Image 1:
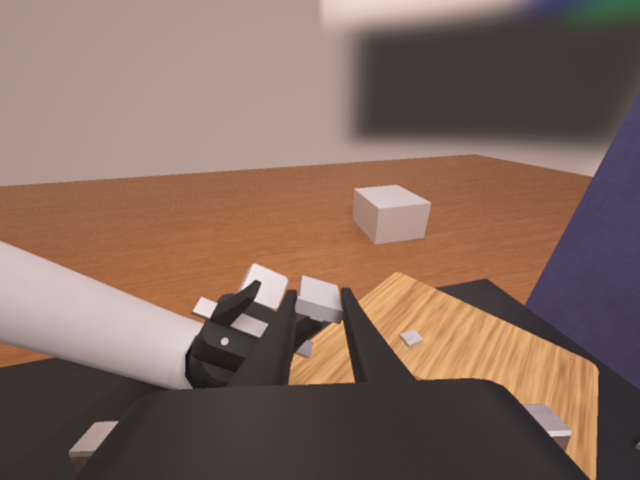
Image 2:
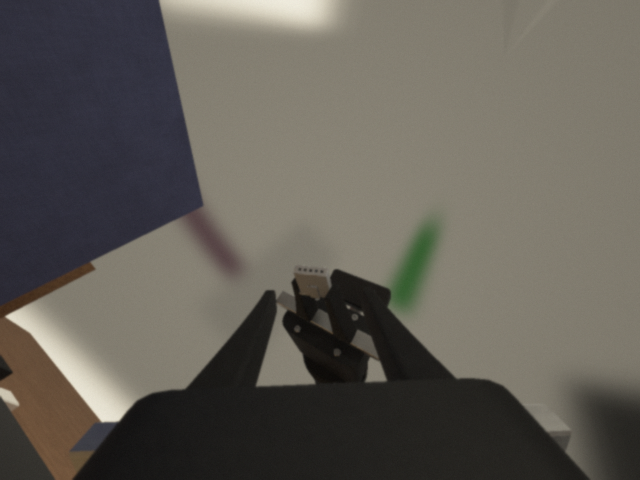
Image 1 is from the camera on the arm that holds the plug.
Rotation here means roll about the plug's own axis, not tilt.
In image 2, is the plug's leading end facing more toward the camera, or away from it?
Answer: Toward
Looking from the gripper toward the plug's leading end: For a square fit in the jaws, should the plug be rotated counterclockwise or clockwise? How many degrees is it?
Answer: 20° counterclockwise
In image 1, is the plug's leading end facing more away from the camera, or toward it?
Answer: Away
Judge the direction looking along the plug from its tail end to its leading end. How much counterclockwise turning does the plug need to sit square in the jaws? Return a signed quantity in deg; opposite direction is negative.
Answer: 20
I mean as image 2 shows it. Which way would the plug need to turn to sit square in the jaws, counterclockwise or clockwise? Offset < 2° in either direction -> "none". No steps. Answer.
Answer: Clockwise
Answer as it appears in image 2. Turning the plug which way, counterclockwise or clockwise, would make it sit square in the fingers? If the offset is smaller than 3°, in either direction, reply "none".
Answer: Clockwise
